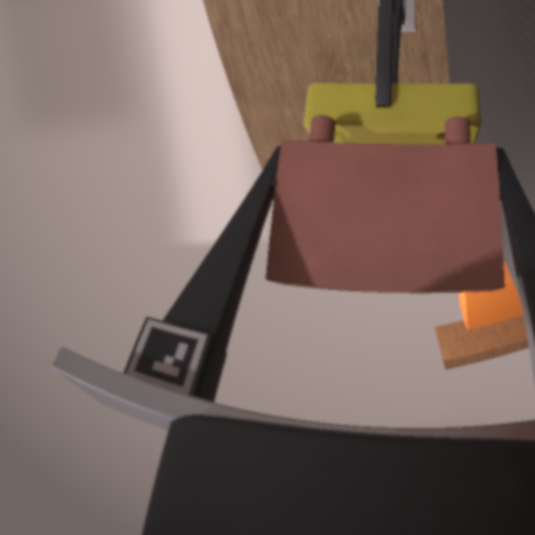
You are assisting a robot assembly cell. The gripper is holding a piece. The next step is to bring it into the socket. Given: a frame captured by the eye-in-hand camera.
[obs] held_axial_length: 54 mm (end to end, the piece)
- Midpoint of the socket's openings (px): (391, 136)
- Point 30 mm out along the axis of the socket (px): (389, 216)
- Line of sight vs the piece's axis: 65°
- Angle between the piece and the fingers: 28°
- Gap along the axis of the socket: 2.6 mm
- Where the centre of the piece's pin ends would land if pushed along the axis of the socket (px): (390, 113)
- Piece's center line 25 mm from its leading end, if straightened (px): (387, 196)
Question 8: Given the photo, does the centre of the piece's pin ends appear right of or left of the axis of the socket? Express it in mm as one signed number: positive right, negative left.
-0.7
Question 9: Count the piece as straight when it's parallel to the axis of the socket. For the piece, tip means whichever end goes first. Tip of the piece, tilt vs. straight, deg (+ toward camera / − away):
-3°
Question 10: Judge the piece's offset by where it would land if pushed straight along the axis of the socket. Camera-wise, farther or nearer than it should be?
Nearer
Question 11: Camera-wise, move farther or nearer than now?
Farther
